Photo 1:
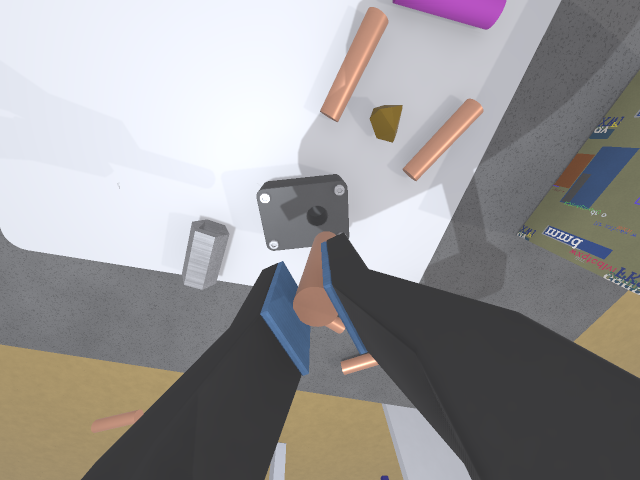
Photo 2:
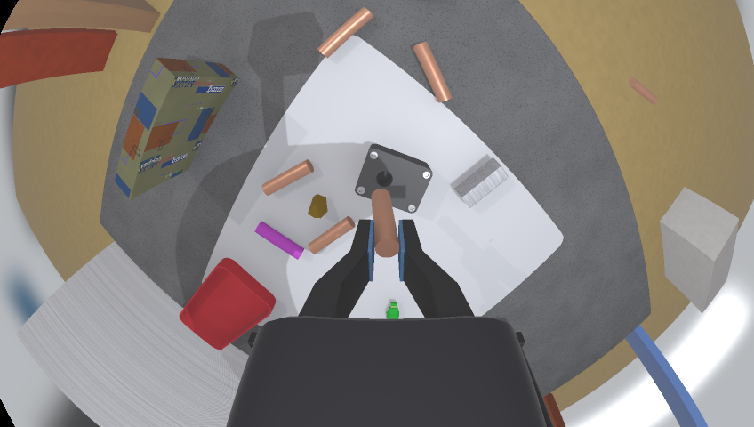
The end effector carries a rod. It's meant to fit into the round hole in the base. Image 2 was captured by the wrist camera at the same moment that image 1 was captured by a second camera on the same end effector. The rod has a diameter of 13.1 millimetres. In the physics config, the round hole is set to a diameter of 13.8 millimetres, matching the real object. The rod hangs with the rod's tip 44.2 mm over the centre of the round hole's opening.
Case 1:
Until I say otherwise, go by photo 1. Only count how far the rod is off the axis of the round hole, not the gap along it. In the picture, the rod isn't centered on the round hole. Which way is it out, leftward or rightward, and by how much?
Rightward, 2 mm
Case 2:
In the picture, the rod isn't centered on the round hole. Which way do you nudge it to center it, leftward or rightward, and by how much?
Leftward, 2 mm
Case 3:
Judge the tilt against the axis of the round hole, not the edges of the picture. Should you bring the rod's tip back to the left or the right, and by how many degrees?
The left, 7°
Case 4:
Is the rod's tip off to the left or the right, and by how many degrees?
The right, 7°
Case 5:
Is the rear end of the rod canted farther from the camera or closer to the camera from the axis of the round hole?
closer
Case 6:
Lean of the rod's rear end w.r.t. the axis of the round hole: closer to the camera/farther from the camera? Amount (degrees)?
8 degrees closer
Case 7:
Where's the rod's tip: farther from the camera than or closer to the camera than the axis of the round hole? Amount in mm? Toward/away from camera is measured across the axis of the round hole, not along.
0 mm
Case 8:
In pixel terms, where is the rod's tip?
(326, 244)
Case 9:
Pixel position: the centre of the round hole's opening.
(317, 216)
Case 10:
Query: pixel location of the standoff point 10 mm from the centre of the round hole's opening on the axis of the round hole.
(318, 221)
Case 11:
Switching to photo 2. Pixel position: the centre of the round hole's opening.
(384, 179)
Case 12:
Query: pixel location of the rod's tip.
(380, 196)
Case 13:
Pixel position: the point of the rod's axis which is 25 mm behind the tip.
(383, 217)
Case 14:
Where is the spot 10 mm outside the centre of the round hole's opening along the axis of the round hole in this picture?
(384, 182)
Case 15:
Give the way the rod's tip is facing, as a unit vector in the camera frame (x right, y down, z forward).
[-0.08, -0.56, 0.83]
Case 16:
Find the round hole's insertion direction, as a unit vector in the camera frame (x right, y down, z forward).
[0.00, -0.42, 0.91]
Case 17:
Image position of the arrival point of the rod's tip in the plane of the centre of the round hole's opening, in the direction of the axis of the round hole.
(381, 178)
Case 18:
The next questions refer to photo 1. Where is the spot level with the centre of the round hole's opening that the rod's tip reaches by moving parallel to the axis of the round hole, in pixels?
(320, 215)
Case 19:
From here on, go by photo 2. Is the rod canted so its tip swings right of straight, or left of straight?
Left
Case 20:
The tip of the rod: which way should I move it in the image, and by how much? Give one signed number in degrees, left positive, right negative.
-5°
